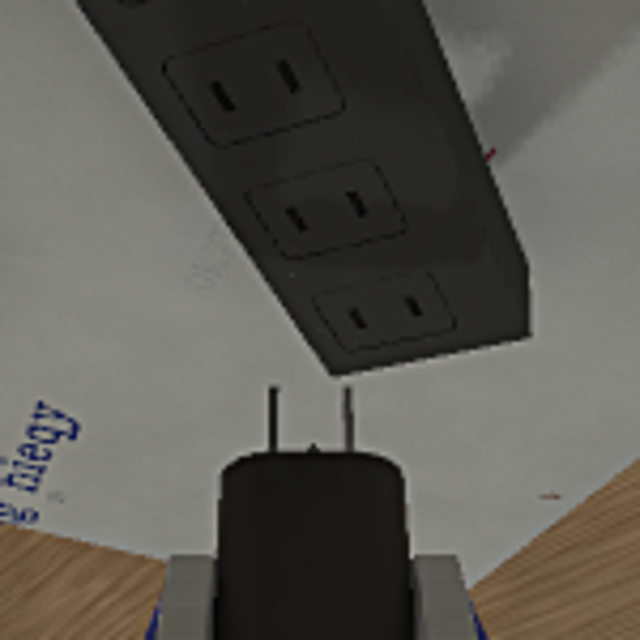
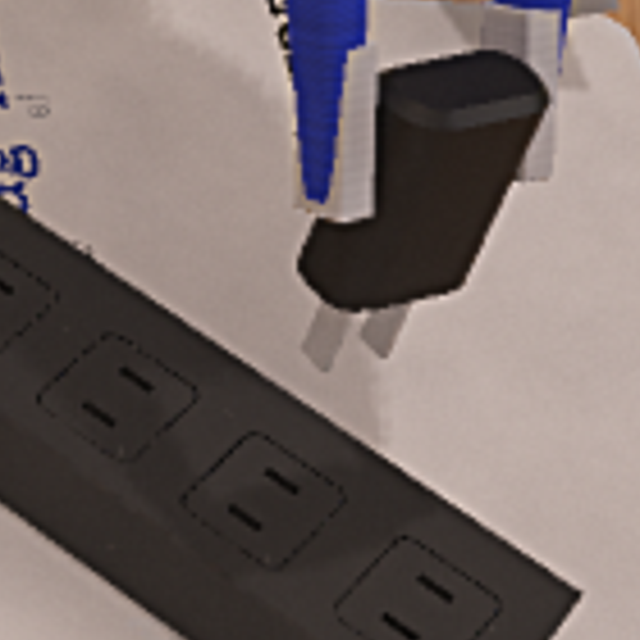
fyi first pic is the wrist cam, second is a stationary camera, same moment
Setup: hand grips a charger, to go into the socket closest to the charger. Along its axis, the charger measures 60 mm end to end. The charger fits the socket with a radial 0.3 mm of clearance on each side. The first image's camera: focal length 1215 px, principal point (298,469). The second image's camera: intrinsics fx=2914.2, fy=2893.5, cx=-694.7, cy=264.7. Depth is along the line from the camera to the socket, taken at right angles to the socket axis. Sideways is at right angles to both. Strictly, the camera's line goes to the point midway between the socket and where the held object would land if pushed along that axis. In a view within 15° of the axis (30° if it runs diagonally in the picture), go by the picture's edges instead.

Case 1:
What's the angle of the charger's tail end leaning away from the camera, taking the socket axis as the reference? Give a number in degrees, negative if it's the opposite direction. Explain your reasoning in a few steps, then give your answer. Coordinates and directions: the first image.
Tip at (310,396)
30 mm back along its center line: (312,537)
If it were straight, that would be at (299,548)
The difference has a component of 10.9 px closer to the camera
At about 2.89 px/mm, that's 10.9 / 2.89 = 3.8 mm
Its tail end leans asin(3.8 / 30) = 7° that way, so its tip points farther from the camera
Final answer: -7

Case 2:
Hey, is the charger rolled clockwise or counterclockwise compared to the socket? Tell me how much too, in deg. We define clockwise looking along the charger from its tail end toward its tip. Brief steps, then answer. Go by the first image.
Across its tip, its midline runs from (269,396) to (351,396)
Matched to the socket, that would run from (273,407) to (348,385)
So it's rolled about 24° clockwise
Final answer: 24° clockwise

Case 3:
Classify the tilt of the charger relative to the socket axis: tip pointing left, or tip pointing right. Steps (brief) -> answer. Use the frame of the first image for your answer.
Tip at (310,396)
30 mm back along its center line: (312,537)
If it were straight, that would be at (299,548)
The difference has a component of 12.1 px right
At about 6.21 px/mm, that's 12.1 / 6.21 = 1.9 mm
Its tail end leans asin(1.9 / 30) = 4° that way, so its tip points left
Final answer: left

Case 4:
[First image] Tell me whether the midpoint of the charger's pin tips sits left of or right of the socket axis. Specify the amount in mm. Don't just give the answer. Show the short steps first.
Tip at (310,396), socket at (326,211)
Gap along the axis ≈ 43.1 mm
Pushed straight in, it lands at (323,213)
Its miss has a component of 3.4 px left
Scale that way ≈ 5.17 px/mm
Offset = 3.4 / 5.17 = 0.7 mm
Final answer: 0.7 mm left

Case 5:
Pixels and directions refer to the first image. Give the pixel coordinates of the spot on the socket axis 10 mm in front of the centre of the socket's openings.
(324,251)

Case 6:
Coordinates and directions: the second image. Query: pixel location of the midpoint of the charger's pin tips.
(343,354)

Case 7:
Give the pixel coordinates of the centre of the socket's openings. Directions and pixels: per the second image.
(263,499)

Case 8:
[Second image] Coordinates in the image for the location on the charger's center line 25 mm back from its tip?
(392,246)

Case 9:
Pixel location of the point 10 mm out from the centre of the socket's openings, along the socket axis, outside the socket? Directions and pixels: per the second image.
(281,467)

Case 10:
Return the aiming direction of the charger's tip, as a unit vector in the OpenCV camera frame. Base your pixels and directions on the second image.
[-0.10, 0.76, 0.65]

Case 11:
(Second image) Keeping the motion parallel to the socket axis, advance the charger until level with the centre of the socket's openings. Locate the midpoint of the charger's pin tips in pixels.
(262,502)
